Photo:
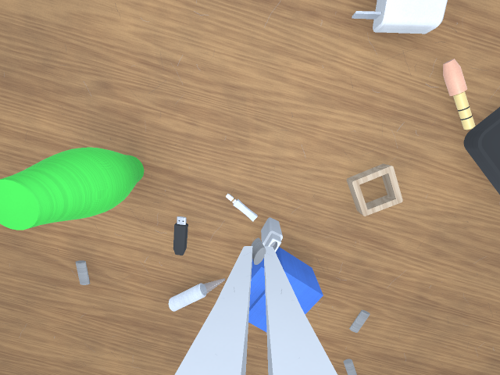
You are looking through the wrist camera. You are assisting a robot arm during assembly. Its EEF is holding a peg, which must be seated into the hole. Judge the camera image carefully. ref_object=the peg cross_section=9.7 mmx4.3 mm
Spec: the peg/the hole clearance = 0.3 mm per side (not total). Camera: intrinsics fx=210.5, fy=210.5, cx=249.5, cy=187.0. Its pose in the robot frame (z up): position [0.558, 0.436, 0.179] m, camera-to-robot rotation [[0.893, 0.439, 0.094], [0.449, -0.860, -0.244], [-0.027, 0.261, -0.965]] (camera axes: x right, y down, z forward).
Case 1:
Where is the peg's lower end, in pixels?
[255, 244]

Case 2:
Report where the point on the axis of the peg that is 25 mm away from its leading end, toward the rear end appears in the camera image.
[259, 256]

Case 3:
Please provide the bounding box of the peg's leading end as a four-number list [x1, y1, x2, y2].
[250, 237, 260, 251]

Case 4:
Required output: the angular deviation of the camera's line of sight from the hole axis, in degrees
31 deg

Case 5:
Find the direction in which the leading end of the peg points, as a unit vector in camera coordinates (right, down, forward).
[-0.07, 0.04, 1.00]

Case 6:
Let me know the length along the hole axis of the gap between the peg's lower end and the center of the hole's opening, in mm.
25.2 mm

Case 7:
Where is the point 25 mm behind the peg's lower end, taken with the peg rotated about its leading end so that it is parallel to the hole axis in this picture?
[255, 270]

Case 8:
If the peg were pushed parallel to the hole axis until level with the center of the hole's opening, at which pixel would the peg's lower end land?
[255, 227]

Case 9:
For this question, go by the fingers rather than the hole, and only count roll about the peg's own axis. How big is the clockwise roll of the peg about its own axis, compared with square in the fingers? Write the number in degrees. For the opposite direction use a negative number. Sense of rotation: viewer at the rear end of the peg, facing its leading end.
31

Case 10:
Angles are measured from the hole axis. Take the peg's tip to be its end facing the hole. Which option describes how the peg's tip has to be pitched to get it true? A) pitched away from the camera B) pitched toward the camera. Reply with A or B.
B

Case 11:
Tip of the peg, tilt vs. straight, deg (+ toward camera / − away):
-17°

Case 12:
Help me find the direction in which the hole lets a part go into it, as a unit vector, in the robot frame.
[0.00, 0.00, -1.00]

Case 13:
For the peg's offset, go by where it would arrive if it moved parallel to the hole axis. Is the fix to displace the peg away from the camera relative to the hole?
Yes

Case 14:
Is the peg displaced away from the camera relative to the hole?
No

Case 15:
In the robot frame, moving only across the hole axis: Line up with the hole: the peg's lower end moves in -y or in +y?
-y

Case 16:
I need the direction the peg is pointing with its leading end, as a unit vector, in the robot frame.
[0.05, -0.31, -0.95]

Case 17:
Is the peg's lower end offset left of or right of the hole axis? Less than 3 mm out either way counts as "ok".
Left

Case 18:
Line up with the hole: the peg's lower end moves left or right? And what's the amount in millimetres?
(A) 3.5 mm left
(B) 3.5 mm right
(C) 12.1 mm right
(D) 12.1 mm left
C

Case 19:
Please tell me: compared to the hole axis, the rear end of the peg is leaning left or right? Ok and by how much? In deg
Right, 7 deg

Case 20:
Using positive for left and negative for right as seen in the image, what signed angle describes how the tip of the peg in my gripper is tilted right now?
7°
